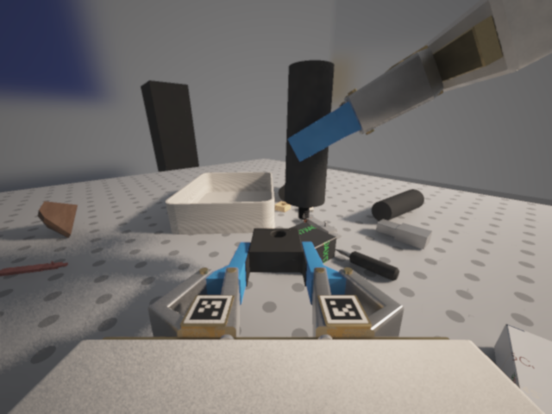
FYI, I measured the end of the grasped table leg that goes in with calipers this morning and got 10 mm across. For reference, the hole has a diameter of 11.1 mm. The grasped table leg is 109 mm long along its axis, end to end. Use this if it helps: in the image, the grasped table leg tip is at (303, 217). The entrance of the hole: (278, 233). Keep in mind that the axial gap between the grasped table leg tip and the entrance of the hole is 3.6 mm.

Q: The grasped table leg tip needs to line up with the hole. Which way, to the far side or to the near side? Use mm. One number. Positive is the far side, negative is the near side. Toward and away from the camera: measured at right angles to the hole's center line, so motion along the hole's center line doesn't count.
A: -23.6
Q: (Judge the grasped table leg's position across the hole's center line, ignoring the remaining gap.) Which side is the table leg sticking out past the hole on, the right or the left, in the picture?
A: right
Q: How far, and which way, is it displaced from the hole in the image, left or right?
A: 19.6 mm right
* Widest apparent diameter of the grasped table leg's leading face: 11 px
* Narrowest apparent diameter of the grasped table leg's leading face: 5 px
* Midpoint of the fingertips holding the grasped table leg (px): (297, 147)
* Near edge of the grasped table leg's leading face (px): (303, 219)
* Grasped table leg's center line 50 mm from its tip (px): (306, 157)
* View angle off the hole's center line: 62 deg
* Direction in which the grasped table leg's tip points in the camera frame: [0.00, 0.93, 0.36]
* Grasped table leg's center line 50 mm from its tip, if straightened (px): (306, 157)
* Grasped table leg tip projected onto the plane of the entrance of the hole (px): (303, 221)
